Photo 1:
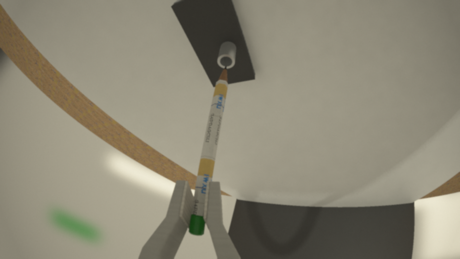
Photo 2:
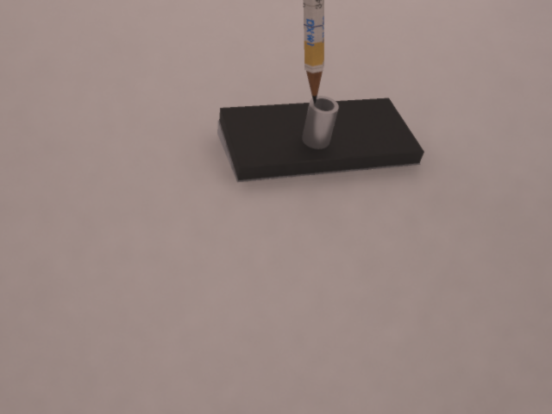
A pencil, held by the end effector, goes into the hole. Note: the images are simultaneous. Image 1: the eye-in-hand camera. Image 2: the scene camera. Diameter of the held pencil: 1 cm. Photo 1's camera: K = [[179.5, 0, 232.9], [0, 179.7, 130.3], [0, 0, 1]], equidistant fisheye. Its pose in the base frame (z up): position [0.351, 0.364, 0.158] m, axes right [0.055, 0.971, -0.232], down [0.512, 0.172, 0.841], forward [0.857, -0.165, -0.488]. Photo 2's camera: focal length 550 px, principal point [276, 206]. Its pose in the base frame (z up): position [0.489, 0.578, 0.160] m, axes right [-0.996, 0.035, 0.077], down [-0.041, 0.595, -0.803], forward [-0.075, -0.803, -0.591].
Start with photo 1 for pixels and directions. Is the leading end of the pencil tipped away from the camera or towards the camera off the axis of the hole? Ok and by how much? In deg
towards, 11 degrees
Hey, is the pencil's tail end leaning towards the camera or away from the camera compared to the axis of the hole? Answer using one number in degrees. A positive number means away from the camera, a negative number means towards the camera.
11
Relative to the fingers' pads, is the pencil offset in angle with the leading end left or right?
right
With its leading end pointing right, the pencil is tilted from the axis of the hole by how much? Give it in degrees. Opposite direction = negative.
2
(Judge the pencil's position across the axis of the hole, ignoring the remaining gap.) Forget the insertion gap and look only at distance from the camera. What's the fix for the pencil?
Move it toward the camera.
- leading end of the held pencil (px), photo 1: [225, 66]
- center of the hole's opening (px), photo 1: [226, 61]
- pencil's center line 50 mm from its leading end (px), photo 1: [215, 116]
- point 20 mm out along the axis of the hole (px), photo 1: [223, 76]
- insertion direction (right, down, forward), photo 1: [0.06, -0.83, 0.55]
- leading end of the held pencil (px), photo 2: [314, 102]
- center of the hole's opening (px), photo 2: [324, 104]
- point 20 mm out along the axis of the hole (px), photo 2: [331, 70]
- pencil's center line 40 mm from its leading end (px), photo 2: [314, 27]
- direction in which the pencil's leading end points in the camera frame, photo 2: [0.05, 0.74, 0.67]
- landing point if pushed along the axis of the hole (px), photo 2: [314, 103]
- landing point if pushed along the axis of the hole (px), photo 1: [225, 66]
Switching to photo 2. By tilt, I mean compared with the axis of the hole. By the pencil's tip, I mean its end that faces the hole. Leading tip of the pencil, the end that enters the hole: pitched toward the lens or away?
Toward the lens
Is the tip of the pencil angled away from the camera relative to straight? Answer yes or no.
no
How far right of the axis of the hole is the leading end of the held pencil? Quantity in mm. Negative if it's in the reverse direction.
-4.8
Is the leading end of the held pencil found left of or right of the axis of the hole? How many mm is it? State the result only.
left, 4.8 mm
